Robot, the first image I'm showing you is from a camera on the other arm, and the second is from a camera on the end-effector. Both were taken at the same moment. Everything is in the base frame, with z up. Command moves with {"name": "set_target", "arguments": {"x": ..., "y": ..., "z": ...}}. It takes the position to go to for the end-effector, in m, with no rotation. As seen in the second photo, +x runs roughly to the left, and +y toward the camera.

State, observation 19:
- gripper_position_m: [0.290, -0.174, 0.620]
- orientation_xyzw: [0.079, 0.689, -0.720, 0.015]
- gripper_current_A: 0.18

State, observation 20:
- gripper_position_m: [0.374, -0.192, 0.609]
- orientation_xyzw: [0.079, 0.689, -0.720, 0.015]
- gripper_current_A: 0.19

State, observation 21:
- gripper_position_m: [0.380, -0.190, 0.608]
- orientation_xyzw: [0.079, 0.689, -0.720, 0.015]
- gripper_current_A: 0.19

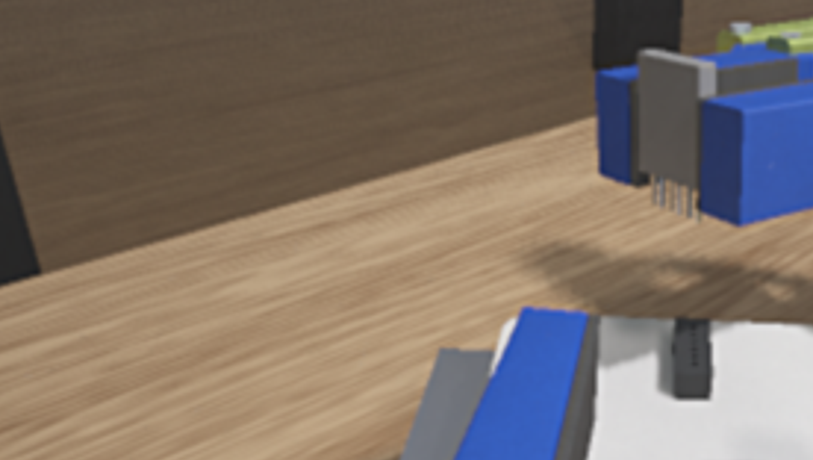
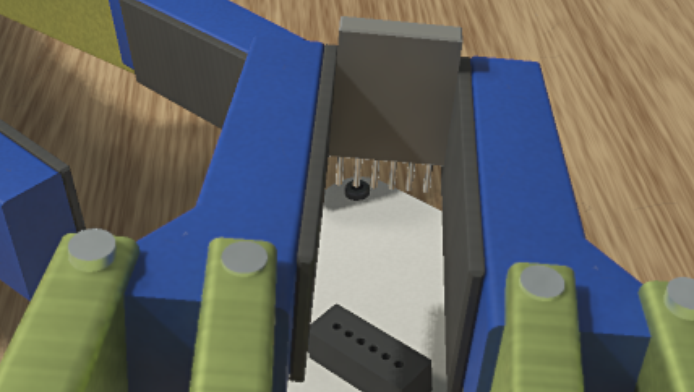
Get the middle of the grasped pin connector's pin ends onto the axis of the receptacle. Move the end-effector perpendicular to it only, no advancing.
{"name": "set_target", "arguments": {"x": 0.384, "y": -0.187, "z": 0.608}}
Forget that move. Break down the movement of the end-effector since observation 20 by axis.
[0.006, 0.002, -0.001]
